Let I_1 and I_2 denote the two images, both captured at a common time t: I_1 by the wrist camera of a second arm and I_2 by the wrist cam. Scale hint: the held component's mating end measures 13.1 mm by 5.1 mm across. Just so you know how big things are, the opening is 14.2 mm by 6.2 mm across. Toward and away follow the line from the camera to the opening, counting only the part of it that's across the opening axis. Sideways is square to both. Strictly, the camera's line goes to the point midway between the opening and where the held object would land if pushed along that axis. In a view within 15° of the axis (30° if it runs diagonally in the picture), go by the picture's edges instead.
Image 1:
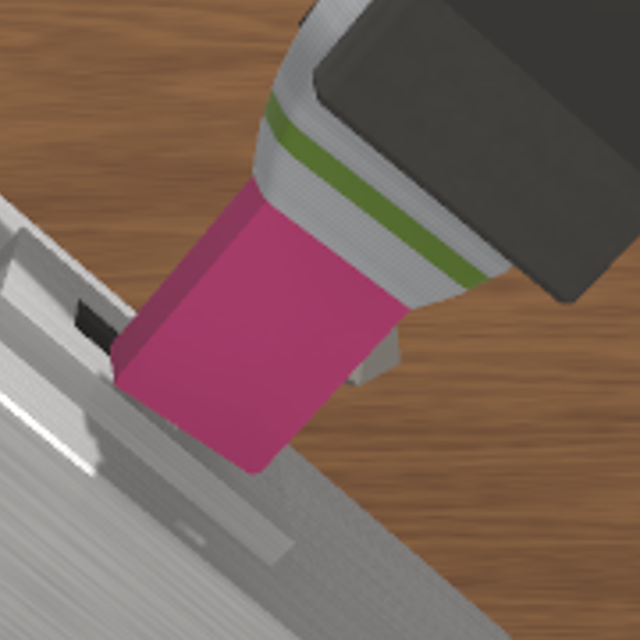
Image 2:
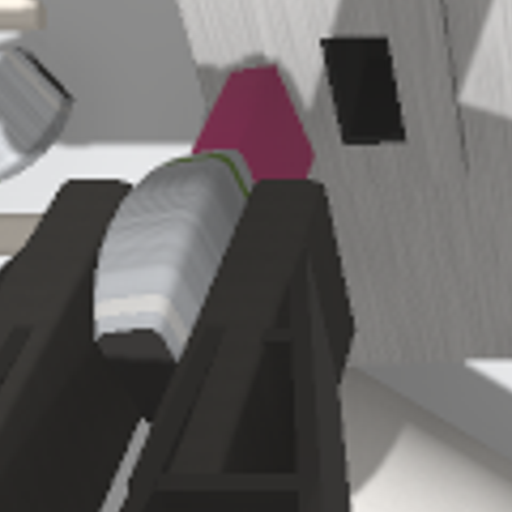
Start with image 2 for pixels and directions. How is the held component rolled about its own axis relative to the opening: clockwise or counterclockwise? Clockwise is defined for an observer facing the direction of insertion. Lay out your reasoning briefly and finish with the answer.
Across its tip, its midline runs from [255, 115] to [295, 109]
Matched to the opening, that would run from [254, 112] to [296, 112]
So it's rolled about 10° counterclockwise
Answer: counterclockwise

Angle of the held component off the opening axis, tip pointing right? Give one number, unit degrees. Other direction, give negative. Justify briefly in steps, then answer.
Tip at [275, 112]
30 mm back along its center line: [197, 290]
If it were straight, that would be at [219, 303]
The difference has a component of 23.8 px left
At about 10.81 px/mm, that's 23.8 / 10.81 = 2.2 mm
Its tail end leans asin(2.2 / 30) = 4° that way, so its tip points right
Answer: 4

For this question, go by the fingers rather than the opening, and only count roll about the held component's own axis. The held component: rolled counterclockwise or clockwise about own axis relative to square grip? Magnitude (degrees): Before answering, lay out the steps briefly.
Across its tip, its midline runs from [255, 115] to [295, 109]
Square in the fingers, that would run from [254, 112] to [296, 112]
So it's rolled about 10° counterclockwise
Answer: counterclockwise, 10 deg

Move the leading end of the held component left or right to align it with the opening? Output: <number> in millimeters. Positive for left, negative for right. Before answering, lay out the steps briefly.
Tip at [275, 112], opening at [364, 92]
Gap along the axis ≈ 1.8 mm
Pushed straight in, it lands at [277, 102]
Its miss has a component of 81.3 px left
Scale that way ≈ 9.04 px/mm
Offset = 81.3 / 9.04 = 9.0 mm
Answer: -9.0

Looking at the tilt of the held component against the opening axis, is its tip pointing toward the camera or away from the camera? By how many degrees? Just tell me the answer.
away, 2 deg

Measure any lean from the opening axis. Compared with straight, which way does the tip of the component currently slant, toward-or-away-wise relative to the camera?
Away from the camera

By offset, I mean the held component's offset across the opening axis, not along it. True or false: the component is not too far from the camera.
False

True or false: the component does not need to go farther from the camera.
True
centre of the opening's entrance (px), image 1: [152, 377]
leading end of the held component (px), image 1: [180, 415]
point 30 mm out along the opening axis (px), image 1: [431, 82]
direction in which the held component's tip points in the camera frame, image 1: [-0.62, 0.70, 0.35]
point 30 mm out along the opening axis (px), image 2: [323, 278]
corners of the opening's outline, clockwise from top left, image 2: [326, 42], [382, 40], [400, 138], [347, 140]
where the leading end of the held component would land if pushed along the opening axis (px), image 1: [164, 432]

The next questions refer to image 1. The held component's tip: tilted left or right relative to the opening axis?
right

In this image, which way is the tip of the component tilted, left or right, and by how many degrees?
Right, 3 degrees

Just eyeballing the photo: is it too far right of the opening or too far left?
It's too far right.

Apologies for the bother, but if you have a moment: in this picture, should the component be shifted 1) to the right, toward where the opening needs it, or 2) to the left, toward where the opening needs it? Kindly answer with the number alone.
2
